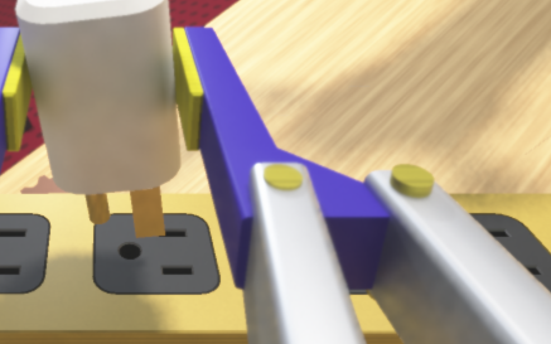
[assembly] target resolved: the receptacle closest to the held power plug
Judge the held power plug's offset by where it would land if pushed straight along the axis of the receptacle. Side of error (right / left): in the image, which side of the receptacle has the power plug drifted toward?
Left

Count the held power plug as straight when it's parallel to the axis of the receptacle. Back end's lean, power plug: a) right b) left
b

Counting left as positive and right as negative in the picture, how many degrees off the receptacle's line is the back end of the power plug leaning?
7°

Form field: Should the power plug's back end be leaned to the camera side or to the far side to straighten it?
The back end should be leaned 6° to the far side.

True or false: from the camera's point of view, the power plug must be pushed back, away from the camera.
True

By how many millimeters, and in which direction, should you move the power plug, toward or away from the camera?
8 mm away from the camera
